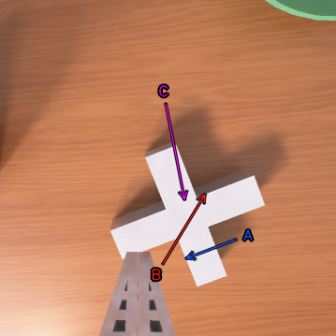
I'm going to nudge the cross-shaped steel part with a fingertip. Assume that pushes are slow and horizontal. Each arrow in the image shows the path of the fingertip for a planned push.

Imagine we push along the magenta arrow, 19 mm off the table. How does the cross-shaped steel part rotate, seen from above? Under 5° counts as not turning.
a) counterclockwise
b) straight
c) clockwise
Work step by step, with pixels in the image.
The push goes from (165, 103) to (184, 199).
In the image, it goes mostly down.
The center of mass is at (184, 212).
The push's line passes through the center of mass.
Pushing down, through the center of mass, slides it with almost no turn.
Answer: b
